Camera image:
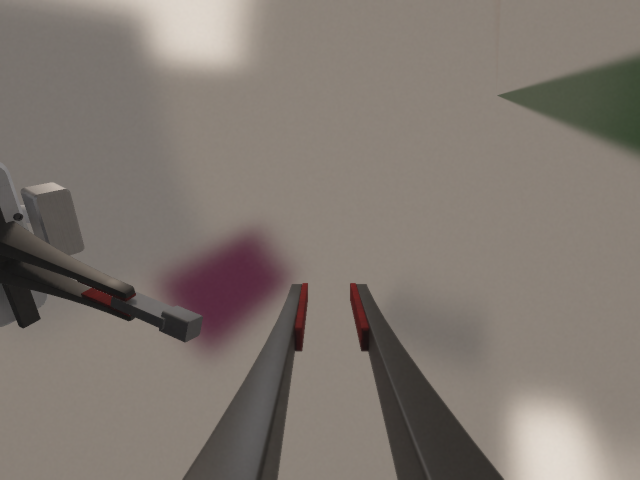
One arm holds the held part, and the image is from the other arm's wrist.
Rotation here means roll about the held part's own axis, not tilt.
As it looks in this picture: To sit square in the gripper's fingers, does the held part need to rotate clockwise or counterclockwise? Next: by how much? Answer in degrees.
counterclockwise, 19.1 degrees

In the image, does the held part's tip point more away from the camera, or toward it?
toward
